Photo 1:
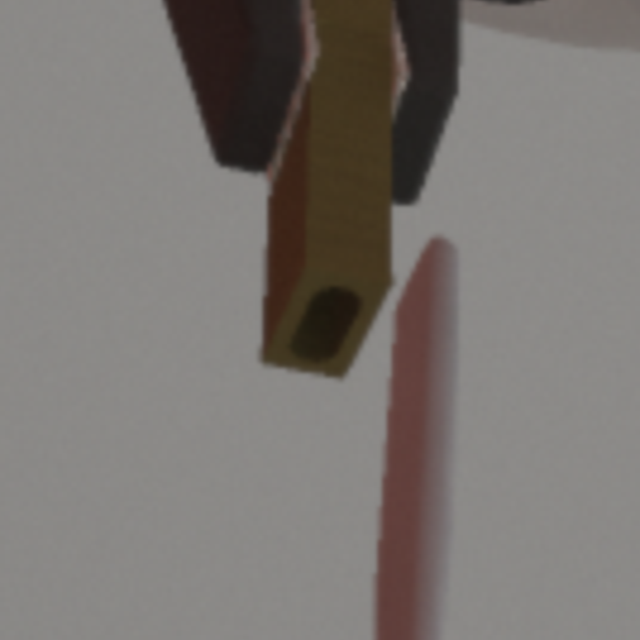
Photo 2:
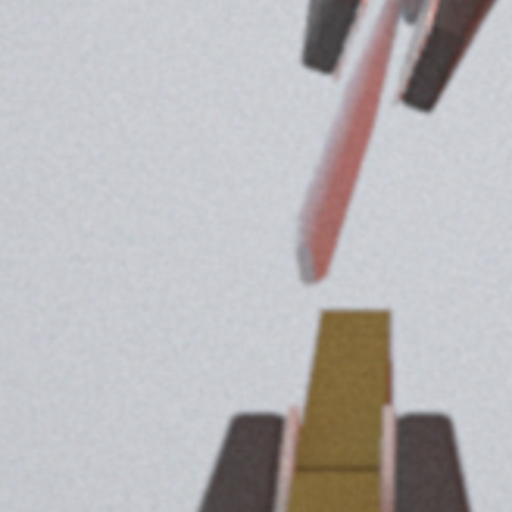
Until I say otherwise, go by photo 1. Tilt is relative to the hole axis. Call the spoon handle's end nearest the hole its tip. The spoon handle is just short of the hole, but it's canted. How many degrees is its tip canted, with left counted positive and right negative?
-3°

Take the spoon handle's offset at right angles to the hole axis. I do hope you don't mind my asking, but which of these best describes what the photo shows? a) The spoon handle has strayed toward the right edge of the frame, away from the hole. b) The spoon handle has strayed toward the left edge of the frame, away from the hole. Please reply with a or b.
a

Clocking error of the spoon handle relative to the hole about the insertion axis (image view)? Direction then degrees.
CW 5 deg

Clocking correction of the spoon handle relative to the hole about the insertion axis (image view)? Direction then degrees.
CCW 5 deg

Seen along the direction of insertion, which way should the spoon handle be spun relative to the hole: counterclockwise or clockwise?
It should be spun counterclockwise.

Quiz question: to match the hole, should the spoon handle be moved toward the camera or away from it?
Away from it

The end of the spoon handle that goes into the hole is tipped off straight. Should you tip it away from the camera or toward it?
toward

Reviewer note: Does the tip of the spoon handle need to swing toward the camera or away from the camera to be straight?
The tip needs to swing 14° toward the camera.

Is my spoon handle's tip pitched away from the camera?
Yes.

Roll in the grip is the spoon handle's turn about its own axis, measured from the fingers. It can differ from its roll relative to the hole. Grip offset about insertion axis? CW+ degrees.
+26°

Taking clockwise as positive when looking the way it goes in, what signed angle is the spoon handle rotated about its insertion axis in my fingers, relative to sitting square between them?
26°
